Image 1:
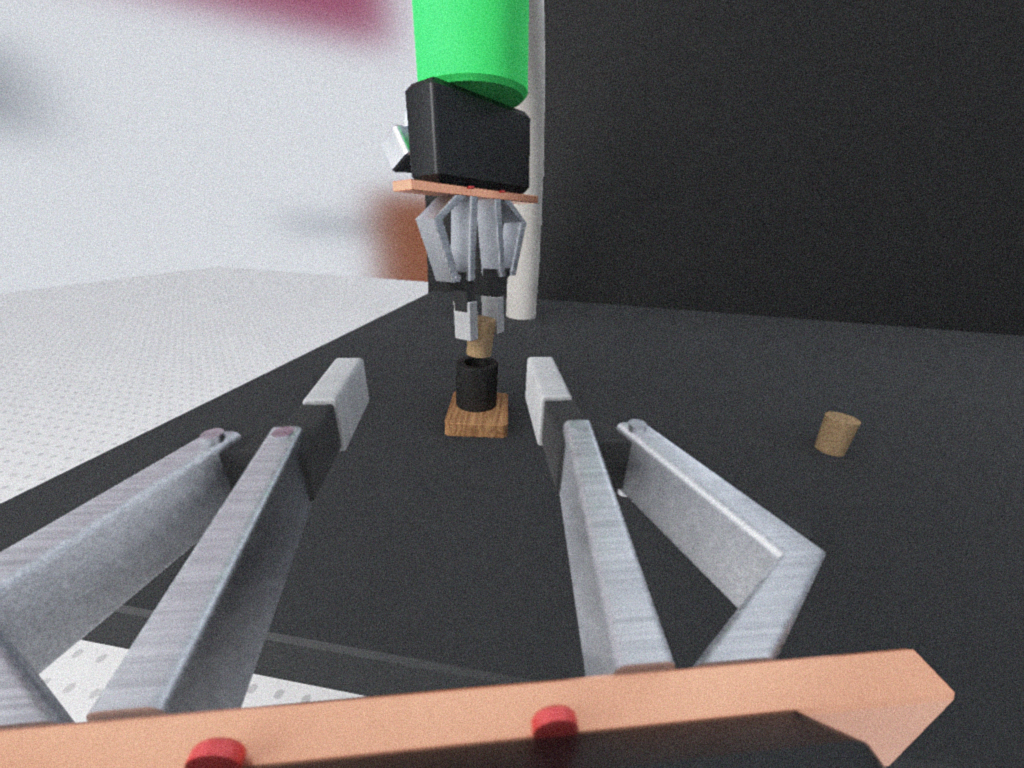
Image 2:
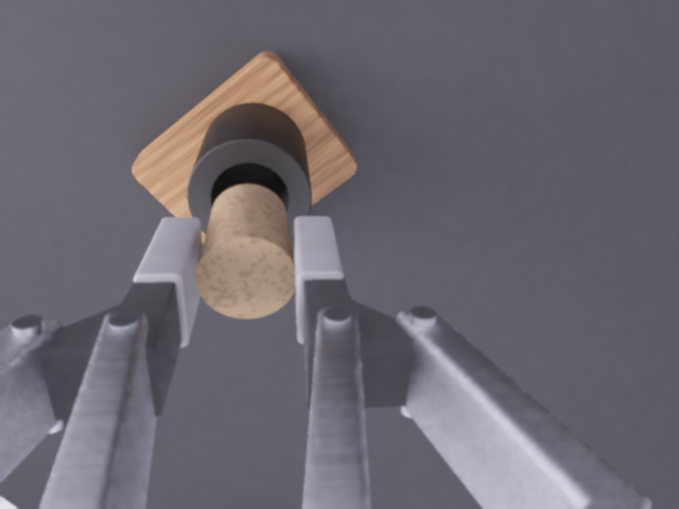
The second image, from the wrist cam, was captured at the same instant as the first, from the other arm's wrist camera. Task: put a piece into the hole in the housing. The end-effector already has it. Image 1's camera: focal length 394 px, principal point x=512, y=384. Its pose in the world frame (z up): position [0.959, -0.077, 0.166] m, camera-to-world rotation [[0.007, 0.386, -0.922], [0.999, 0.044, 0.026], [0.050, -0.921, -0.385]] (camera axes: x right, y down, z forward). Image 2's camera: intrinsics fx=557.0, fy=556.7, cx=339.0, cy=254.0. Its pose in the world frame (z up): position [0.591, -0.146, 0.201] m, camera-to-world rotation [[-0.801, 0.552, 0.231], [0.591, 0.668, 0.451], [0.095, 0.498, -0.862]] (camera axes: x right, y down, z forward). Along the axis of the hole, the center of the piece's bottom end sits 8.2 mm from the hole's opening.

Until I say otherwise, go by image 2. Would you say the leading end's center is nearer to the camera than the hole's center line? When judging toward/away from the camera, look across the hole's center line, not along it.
no
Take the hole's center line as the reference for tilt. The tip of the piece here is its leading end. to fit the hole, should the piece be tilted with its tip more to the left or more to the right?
right
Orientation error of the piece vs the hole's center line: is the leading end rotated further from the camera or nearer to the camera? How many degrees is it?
3° nearer
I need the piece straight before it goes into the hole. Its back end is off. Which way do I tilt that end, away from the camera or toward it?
Toward the camera.
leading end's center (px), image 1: x=478, y=353
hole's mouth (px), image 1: x=477, y=362
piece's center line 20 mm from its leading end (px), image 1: x=480, y=331
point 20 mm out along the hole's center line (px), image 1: x=477, y=339
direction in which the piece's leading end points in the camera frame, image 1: [-0.10, 0.91, 0.39]
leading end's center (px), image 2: x=249, y=217
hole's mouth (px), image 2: x=250, y=199
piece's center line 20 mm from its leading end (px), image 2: x=247, y=256
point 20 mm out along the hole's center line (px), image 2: x=246, y=231
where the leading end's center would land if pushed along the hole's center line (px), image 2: x=250, y=205
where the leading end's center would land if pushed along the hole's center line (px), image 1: x=478, y=362
